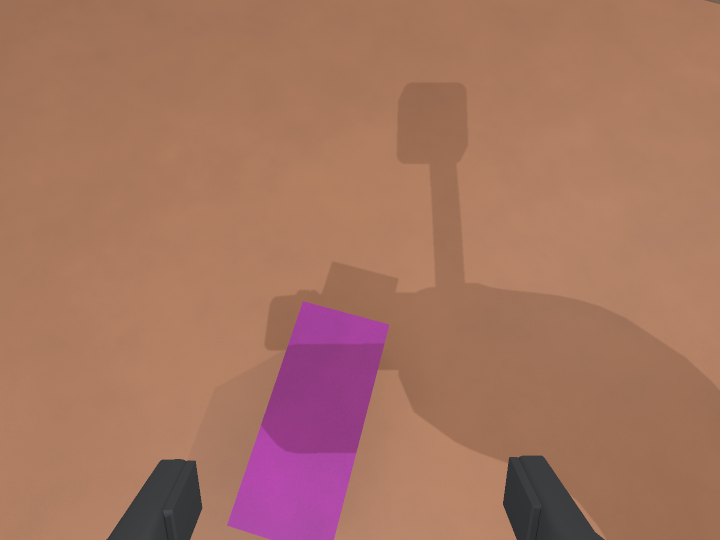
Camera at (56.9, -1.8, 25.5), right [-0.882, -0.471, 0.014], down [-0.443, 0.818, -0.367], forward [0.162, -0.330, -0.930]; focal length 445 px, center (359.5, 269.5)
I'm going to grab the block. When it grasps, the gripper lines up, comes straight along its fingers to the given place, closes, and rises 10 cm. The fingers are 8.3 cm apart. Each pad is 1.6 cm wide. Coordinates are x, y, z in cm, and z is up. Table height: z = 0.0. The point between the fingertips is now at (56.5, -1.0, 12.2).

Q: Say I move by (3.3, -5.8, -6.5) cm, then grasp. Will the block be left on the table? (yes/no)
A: no

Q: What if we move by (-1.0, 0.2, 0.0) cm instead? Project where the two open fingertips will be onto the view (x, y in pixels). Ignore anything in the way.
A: (224, 510) and (536, 507)

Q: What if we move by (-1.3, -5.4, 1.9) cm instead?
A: (335, 317) and (646, 316)
